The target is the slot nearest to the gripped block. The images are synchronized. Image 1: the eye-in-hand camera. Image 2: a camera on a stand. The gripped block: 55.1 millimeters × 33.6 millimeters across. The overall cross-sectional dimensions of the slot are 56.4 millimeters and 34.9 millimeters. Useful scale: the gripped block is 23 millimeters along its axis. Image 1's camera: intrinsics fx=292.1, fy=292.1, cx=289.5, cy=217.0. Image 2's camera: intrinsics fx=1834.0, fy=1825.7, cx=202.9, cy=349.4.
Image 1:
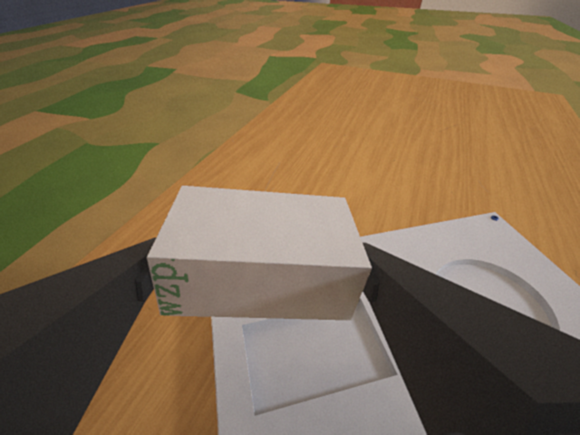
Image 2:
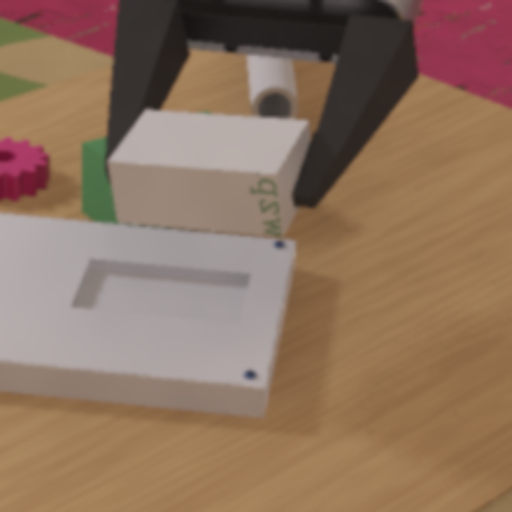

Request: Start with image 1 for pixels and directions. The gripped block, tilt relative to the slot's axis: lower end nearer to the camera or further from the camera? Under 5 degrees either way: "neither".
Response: nearer
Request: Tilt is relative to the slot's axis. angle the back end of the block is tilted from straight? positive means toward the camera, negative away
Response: -7°
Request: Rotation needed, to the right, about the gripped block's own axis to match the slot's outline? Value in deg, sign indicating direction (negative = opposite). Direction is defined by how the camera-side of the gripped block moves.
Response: 12
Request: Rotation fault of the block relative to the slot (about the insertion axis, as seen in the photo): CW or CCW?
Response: CW
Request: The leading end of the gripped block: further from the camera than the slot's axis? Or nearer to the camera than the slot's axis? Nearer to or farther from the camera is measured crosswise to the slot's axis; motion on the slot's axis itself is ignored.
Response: further
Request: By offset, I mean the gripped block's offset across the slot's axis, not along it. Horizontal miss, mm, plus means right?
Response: -21.1 mm
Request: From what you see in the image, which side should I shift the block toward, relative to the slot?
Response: The right
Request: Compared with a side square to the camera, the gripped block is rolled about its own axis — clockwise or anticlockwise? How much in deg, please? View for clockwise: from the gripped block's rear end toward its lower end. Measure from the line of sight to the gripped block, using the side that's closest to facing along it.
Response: anticlockwise, 2 degrees
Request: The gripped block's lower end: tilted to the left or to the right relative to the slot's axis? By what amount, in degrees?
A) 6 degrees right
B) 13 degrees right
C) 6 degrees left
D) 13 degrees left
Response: C
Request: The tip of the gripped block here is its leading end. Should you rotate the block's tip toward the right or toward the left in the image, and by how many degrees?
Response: Toward the right, 6°
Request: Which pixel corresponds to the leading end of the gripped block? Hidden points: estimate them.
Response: (260,275)
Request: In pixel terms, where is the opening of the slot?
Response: (315,348)
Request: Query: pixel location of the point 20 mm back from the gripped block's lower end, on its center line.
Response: (264,228)
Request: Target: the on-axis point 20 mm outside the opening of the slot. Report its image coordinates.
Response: (319,325)
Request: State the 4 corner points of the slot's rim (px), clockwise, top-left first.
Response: (241,325), (360,298), (397,374), (254,415)
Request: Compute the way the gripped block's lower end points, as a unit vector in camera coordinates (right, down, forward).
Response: [-0.12, 0.80, 0.58]
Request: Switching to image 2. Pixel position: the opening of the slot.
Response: (162,290)
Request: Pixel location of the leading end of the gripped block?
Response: (216,202)
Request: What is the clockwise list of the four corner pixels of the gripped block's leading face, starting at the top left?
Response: (154,170), (313,182), (282,237), (117,223)
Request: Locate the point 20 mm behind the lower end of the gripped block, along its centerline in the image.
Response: (209,148)
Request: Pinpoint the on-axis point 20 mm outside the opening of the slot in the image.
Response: (163,237)
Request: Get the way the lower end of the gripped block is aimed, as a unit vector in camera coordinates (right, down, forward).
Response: [0.11, 0.81, 0.57]
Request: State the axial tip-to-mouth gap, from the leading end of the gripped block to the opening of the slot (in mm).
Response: 40.8 mm
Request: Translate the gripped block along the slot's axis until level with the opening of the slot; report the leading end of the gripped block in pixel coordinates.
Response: (211,312)
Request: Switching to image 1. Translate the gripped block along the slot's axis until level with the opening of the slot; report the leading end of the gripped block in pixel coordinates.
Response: (265,331)
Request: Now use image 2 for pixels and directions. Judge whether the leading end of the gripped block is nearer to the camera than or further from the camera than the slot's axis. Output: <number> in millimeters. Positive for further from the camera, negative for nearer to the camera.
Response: -14.3
